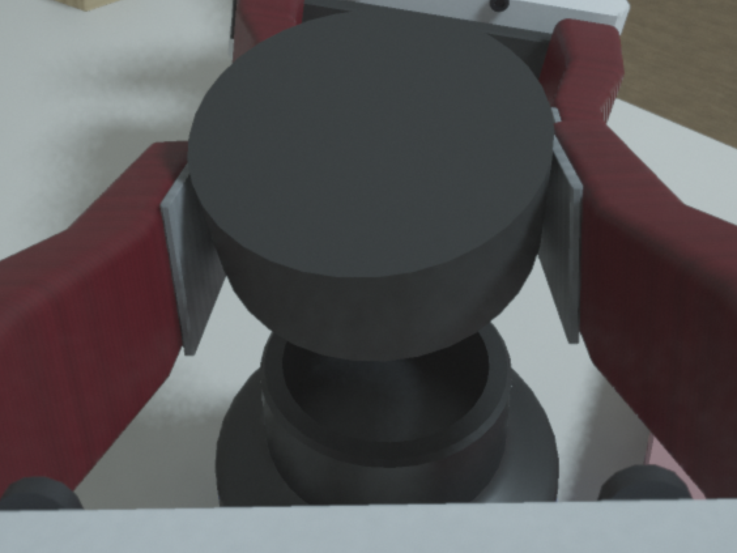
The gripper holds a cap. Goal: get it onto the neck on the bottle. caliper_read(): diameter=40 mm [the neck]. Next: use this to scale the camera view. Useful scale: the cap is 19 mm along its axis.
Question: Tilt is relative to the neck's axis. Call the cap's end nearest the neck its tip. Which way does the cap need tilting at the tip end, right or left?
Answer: Left
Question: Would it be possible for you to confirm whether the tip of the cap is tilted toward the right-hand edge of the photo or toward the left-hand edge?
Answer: It is tilted toward the right-hand edge.
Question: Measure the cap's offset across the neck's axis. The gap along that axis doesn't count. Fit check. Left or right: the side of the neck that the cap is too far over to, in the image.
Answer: Left
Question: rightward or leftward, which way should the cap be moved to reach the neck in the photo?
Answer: rightward
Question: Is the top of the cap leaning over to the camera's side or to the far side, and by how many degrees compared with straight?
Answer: To the camera's side, 17 degrees.
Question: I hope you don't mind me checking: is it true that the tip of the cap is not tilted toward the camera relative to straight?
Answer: Yes
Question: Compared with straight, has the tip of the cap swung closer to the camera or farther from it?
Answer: farther
